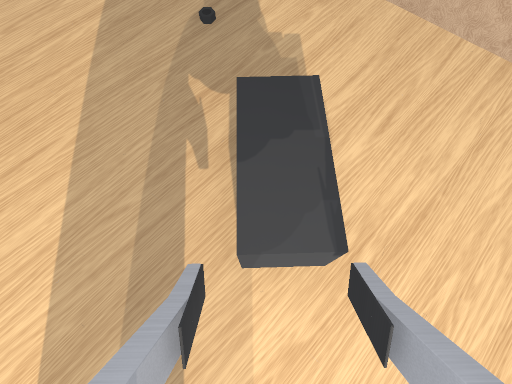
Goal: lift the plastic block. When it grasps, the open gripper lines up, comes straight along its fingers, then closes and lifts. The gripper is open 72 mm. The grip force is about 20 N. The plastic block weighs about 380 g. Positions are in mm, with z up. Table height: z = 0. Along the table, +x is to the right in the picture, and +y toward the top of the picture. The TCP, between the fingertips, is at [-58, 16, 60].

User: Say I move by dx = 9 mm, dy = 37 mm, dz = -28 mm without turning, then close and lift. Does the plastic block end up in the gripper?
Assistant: Yes

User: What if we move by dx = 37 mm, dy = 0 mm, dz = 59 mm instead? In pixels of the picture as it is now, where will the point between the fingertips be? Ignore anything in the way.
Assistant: [415, 261]

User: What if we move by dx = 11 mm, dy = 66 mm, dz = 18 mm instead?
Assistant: [296, 147]

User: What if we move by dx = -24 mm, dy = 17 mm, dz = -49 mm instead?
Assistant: [236, 261]

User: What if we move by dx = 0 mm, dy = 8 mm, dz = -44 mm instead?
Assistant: [271, 273]

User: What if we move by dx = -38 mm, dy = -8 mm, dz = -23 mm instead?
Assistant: [207, 299]

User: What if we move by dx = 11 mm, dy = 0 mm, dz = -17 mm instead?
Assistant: [294, 282]

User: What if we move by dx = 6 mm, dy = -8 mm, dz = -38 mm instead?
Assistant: [283, 299]
